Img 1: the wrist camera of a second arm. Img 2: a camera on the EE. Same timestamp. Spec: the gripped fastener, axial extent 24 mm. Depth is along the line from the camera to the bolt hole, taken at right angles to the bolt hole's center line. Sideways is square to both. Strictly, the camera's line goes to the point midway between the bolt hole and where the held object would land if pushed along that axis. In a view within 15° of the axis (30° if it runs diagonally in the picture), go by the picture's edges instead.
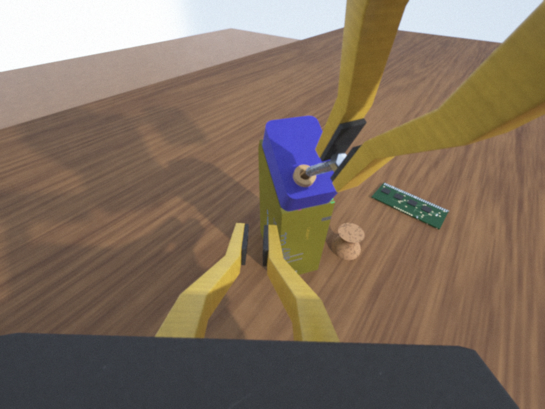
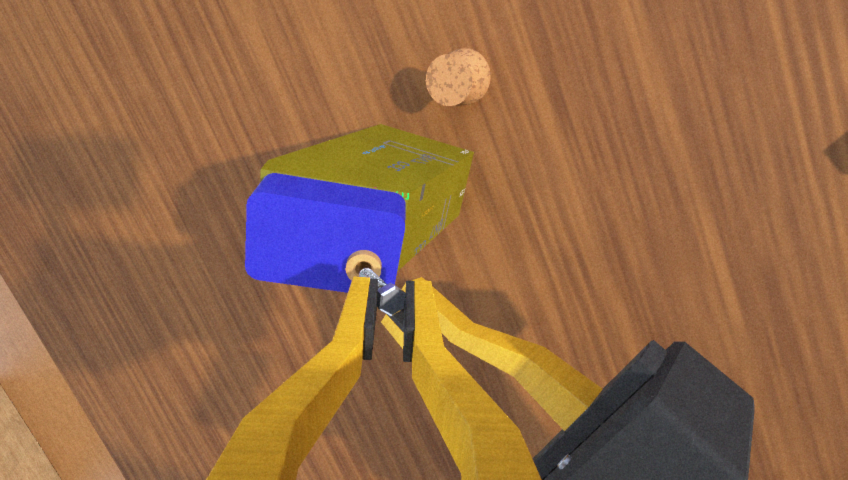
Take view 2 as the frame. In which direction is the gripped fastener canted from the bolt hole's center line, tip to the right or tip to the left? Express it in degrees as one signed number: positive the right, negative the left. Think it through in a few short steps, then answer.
Tip at [365, 274]
20 mm back along its center line: [388, 296]
If it were straight, that would be at [360, 310]
The difference has a component of 25.1 px to the right
At about 3.45 px/mm, that's 25.1 / 3.45 = 7.3 mm
Its rear end leans asin(7.3 / 20) = 21° that way, so its tip points to the left
So: -21
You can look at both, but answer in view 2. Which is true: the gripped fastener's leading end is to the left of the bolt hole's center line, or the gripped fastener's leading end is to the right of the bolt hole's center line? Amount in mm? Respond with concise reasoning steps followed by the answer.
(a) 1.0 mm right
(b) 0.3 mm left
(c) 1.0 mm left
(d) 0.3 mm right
Tip at [365, 274], bolt hole at [363, 269]
Gap along the axis ≈ 4.2 mm
Pushed straight in, it lands at [366, 268]
Its miss has a component of 3.1 px to the right
Scale that way ≈ 3.01 px/mm
Offset = 3.1 / 3.01 = 1.0 mm
So: a
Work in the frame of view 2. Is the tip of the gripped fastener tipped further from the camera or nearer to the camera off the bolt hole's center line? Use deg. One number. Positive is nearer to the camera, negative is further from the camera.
-15
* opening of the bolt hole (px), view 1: [305, 174]
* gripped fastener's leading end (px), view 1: [309, 171]
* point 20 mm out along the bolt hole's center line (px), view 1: [316, 152]
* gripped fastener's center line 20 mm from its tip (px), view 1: [336, 164]
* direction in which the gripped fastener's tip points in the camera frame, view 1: [-0.45, 0.06, 0.89]
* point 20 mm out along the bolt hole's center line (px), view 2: [357, 304]
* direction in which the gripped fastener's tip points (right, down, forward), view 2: [-0.43, -0.25, 0.87]
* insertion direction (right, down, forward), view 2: [-0.02, -0.46, 0.89]
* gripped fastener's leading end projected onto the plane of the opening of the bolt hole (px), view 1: [307, 175]
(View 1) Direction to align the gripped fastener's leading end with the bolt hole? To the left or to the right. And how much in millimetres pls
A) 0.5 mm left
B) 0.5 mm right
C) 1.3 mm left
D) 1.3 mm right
C
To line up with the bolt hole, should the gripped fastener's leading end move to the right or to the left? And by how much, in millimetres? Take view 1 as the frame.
left, 1.3 mm
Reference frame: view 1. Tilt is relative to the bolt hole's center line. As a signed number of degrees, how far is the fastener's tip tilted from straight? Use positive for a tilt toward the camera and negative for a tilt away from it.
-6°
